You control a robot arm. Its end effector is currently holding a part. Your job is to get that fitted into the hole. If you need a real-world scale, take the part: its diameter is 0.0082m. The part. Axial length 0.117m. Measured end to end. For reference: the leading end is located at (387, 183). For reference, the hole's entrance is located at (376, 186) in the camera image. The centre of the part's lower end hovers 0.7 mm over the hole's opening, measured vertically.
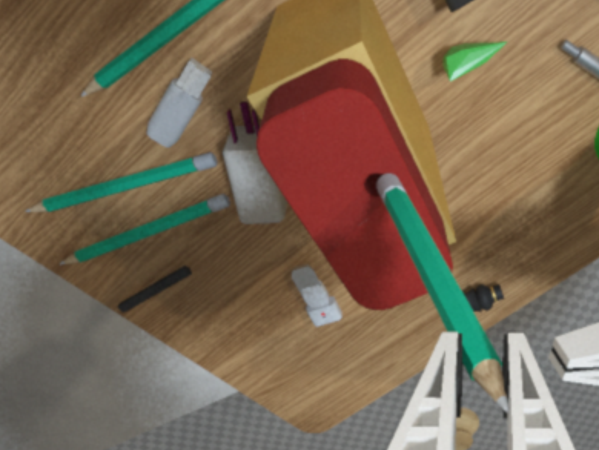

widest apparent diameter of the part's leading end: 18 px
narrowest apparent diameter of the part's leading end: 17 px
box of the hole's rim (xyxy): [364, 174, 389, 197]
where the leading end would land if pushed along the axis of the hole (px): (387, 182)
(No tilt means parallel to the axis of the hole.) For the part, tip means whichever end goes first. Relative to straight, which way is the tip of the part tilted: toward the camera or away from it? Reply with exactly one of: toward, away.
away
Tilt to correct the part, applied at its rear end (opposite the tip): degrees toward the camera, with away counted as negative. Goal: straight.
-1.8°
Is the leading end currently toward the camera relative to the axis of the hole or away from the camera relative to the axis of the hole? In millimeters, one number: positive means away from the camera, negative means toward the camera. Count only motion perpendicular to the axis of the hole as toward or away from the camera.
-1
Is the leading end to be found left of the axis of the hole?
no
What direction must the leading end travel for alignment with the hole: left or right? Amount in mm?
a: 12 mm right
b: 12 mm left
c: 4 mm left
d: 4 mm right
c
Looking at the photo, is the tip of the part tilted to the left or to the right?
To the left.
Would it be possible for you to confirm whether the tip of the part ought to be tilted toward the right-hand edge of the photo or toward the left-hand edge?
It ought to be tilted toward the right-hand edge.
